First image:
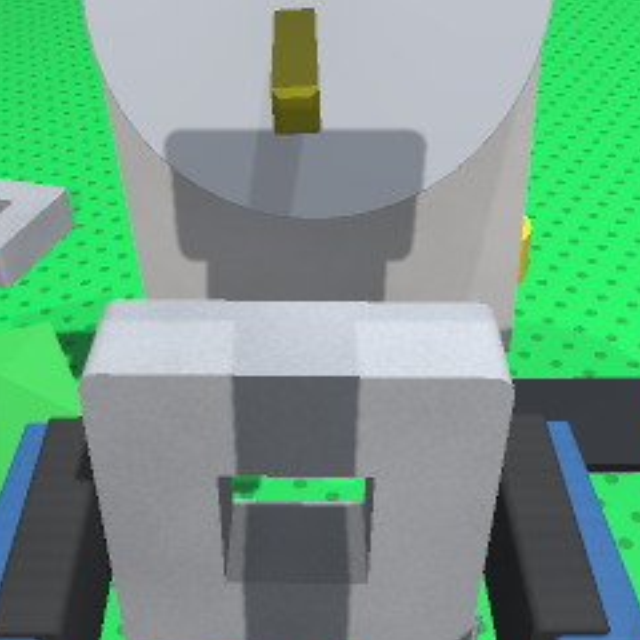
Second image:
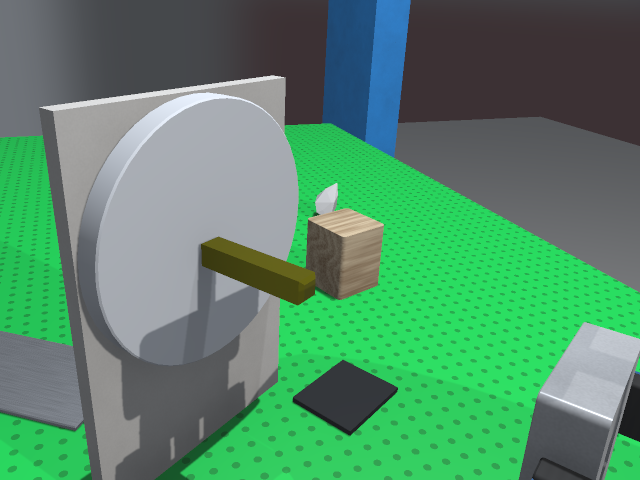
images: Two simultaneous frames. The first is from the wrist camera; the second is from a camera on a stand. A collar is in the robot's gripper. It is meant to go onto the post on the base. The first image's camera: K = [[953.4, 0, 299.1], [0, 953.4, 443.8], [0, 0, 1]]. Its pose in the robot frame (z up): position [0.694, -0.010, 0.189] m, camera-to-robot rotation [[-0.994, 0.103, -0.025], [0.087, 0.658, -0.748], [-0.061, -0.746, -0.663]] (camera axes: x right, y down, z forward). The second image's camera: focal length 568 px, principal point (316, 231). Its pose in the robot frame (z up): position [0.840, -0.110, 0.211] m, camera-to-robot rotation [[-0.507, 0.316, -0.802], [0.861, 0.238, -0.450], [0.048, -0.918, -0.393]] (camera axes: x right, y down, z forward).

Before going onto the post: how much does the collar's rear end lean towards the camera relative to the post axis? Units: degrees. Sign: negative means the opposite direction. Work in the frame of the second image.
2
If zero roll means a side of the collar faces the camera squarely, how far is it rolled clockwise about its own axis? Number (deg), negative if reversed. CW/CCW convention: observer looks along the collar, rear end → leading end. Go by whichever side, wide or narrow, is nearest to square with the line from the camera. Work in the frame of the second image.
-34
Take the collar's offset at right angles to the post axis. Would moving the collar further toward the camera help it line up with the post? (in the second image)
Yes
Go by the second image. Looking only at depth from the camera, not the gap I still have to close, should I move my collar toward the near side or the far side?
Toward the near side.
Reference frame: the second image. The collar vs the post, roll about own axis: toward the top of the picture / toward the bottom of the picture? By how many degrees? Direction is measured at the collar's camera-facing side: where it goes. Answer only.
3° up
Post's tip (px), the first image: (296, 113)
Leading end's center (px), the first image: (298, 451)
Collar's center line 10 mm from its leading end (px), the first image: (297, 498)
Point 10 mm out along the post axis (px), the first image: (296, 134)
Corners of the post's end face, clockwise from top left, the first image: (278, 98), (311, 96), (313, 128), (281, 130)
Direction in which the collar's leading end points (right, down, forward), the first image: [0.02, -0.64, 0.77]
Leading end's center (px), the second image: (546, 427)
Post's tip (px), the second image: (309, 290)
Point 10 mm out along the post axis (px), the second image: (332, 299)
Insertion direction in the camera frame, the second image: [-0.82, -0.26, 0.52]
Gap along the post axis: 87.0 mm
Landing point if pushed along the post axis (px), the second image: (307, 324)
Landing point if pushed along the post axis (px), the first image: (297, 179)
